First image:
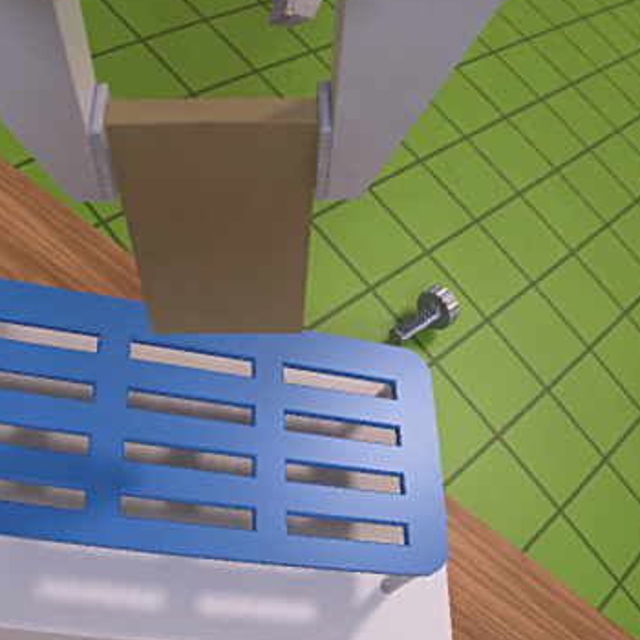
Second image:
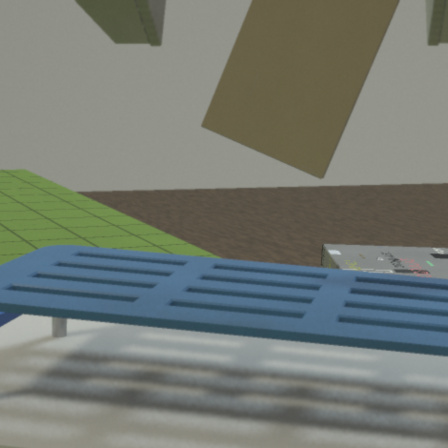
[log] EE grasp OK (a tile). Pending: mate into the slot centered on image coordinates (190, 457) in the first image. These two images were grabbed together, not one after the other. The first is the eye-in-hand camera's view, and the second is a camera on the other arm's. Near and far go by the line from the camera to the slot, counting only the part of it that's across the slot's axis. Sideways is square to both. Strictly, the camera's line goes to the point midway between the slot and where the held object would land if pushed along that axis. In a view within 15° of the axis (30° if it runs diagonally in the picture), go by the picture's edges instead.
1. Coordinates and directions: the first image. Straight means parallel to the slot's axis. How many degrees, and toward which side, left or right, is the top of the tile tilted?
15 degrees, left

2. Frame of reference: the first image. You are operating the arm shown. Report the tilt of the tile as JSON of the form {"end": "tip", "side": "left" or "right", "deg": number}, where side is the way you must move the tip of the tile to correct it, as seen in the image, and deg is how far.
{"end": "tip", "side": "left", "deg": 15}

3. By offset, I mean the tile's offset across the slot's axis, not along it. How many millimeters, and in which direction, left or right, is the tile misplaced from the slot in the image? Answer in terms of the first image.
10 mm, left

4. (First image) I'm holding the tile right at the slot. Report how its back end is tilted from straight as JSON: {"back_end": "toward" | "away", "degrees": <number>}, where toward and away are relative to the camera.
{"back_end": "toward", "degrees": 13}

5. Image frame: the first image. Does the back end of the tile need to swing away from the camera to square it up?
Yes

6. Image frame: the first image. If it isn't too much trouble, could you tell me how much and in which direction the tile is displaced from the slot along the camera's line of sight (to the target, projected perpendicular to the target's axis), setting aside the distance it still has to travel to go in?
15 mm away from the camera

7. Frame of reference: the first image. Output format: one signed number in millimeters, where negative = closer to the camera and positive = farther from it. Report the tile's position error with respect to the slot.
15

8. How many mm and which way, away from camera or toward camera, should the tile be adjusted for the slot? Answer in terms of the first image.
15 mm toward the camera.
